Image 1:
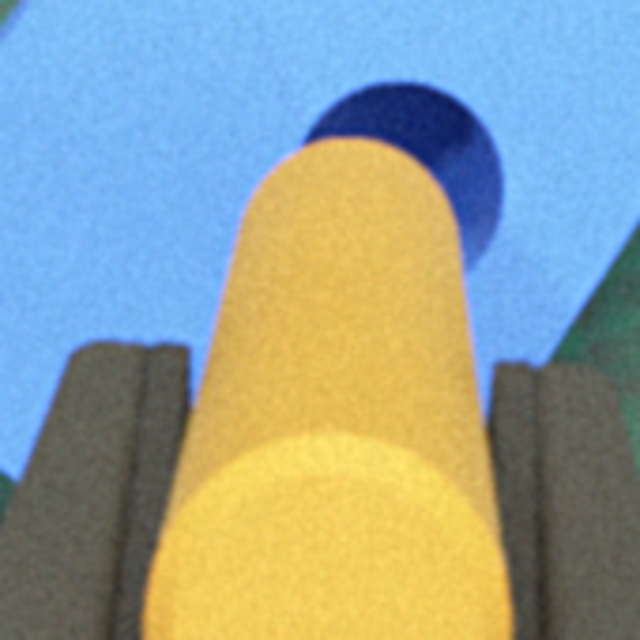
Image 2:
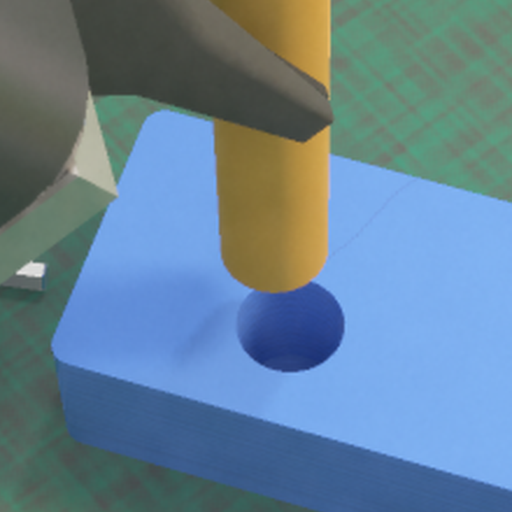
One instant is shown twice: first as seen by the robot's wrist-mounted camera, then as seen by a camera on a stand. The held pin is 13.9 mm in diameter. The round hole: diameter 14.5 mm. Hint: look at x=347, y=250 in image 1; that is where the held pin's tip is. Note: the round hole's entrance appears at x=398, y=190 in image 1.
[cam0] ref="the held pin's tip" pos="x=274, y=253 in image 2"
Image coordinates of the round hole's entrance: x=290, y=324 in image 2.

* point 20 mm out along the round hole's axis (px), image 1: x=424, y=268
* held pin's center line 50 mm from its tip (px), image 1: x=332, y=534
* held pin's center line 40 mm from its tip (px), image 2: x=269, y=49
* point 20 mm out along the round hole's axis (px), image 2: x=289, y=245
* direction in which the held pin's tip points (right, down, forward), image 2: [-0.01, 0.52, 0.85]
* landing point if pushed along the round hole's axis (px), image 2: x=275, y=300
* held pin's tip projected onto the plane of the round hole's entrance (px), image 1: x=337, y=204
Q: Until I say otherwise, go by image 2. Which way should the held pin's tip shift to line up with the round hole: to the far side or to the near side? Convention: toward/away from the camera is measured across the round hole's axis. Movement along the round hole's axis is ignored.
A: near side
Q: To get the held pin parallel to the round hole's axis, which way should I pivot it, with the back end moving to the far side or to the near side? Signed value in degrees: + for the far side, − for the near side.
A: -4
